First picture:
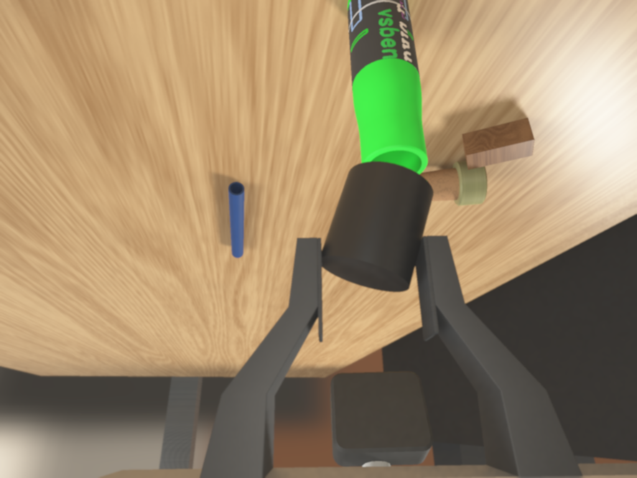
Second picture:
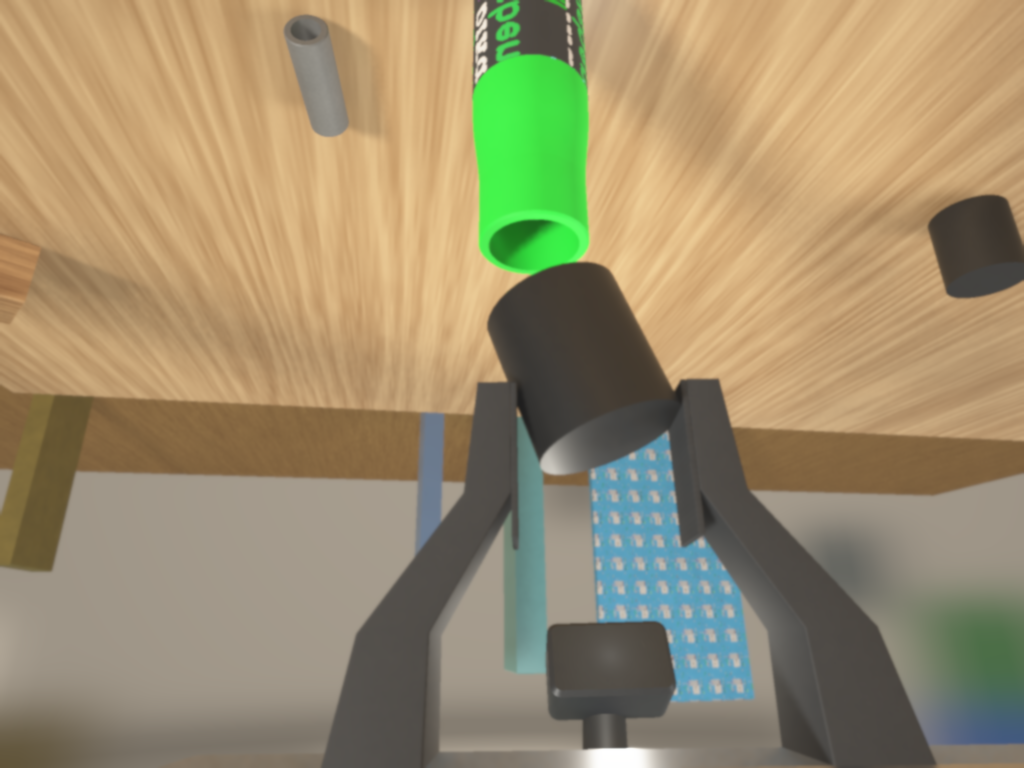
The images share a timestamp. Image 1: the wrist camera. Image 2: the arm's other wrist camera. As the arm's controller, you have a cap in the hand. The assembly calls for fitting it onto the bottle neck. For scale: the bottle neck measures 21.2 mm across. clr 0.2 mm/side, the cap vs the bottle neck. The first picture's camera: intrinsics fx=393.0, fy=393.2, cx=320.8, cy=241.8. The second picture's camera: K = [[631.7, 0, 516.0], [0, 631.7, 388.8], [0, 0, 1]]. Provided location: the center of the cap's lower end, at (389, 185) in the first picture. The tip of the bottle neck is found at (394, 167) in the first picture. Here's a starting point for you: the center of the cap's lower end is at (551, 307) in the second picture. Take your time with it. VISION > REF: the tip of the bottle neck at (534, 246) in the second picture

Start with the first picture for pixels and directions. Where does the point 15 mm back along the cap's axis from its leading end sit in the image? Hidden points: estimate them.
(376, 230)

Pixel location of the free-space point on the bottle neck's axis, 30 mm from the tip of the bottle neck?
(403, 252)

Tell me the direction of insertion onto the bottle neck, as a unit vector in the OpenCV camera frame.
[-0.01, -0.91, 0.41]

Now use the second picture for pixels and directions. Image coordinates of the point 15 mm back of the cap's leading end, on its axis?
(580, 371)

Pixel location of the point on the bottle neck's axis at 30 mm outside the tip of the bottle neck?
(538, 394)

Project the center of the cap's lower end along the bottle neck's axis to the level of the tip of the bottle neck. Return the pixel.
(549, 260)

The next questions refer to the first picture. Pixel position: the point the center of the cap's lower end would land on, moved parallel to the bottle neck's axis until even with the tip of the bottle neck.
(386, 157)

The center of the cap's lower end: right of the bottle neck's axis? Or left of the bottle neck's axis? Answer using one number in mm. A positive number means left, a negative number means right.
2.0

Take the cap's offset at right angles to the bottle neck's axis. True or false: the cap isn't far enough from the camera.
True

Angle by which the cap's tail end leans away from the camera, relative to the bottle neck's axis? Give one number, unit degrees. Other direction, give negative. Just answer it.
1.7

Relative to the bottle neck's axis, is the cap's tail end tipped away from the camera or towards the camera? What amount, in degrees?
1.7° away
